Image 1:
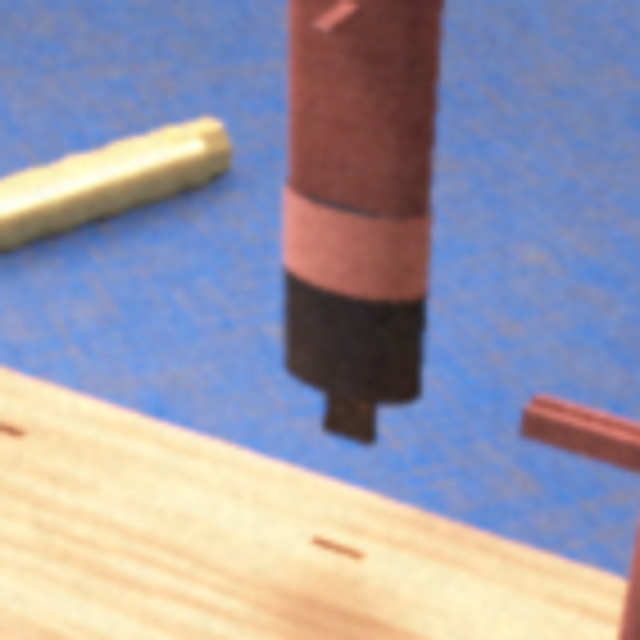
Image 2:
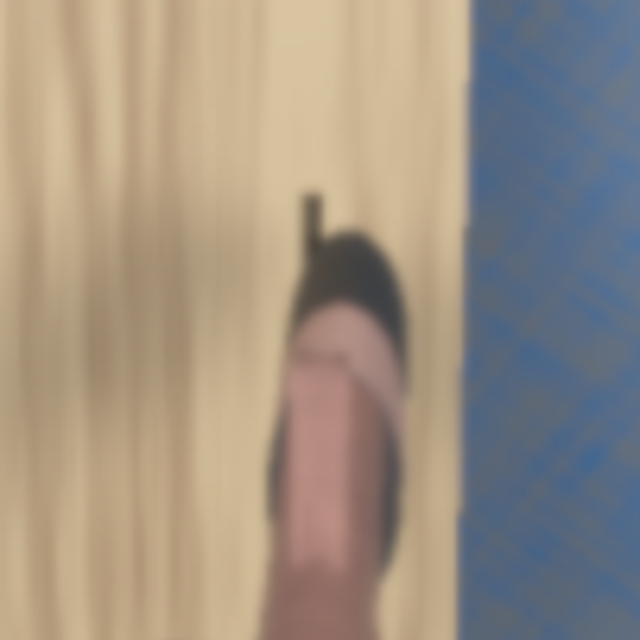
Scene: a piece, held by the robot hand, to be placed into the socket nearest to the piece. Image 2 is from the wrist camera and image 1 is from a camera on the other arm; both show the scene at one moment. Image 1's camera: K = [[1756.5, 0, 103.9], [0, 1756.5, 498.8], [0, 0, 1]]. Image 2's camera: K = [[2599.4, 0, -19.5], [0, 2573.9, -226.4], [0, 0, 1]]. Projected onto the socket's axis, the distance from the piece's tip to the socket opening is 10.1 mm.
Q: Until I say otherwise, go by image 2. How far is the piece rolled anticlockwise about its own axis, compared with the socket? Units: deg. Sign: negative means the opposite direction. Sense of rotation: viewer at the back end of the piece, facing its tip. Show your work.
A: Across its tip, its midline runs from [345, 293] to [359, 294]
Matched to the socket, that would run from [345, 293] to [359, 294]
So it's rolled about 0°
Final answer: 0

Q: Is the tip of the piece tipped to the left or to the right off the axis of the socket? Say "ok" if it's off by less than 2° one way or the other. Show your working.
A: Tip at [352, 293]
30 mm back along its center line: [327, 567]
If it were straight, that would be at [365, 570]
The difference has a component of 37.7 px to the left
At about 23.65 px/mm, that's 37.7 / 23.65 = 1.6 mm
Its back end leans asin(1.6 / 30) = 3° that way, so its tip points to the right
Final answer: Right

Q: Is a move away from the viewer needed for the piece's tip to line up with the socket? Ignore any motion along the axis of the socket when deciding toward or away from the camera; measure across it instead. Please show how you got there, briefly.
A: Image 2: tip at [352, 293], socket at [311, 234]
Image 1: tip at [349, 437], socket at [338, 548]
Let g be the gap along the axis, d the offset away from image 2's camera, and s the offset to the right in image 2
s ≈ 2.2 mm
In image 2 it looks 3.1 mm out along the axis: 0.37 g + 0.93 d - 0.02 s = 3.1
In image 1 it looks 9.4 mm out along the axis: 0.8 g - 0.24 d + 0.56 s = 9.4
Solving: g = 10.0 mm, d = -0.6 mm
Final answer: Yes

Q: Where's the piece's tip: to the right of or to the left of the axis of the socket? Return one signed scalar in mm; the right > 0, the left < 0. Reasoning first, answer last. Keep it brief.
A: Tip at [352, 293], socket at [311, 234]
Gap along the axis ≈ 10.1 mm
Pushed straight in, it lands at [349, 224]
Its miss has a component of 37.8 px to the right
Scale that way ≈ 17.48 px/mm
Offset = 37.8 / 17.48 = 2.2 mm
Final answer: 2.2
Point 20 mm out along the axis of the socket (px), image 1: [351, 350]
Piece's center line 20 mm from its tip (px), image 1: [356, 229]
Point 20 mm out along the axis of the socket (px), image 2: [312, 382]
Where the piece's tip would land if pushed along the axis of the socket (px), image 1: [343, 533]
